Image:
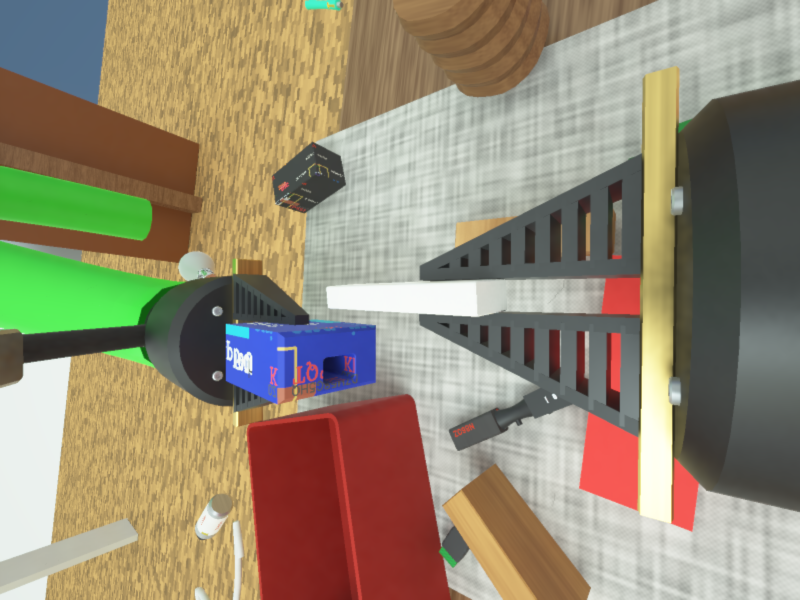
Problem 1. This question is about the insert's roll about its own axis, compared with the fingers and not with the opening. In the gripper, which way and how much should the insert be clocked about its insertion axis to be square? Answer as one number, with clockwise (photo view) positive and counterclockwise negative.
5°

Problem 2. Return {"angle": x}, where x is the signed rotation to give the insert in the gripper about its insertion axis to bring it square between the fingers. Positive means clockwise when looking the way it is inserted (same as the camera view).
{"angle": 5}

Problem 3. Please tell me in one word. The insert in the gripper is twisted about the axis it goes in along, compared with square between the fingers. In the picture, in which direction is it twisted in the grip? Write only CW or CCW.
CCW

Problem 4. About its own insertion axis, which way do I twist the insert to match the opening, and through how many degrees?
Clockwise, through 5 degrees.

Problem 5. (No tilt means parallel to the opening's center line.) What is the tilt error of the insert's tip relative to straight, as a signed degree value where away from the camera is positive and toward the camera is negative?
+4°

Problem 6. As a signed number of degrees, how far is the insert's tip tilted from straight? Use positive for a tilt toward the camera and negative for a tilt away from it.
-4°

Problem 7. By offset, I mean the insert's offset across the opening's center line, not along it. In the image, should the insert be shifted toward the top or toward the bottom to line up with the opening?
Toward the bottom

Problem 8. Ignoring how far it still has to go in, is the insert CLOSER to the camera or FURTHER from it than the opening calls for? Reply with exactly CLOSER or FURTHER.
CLOSER
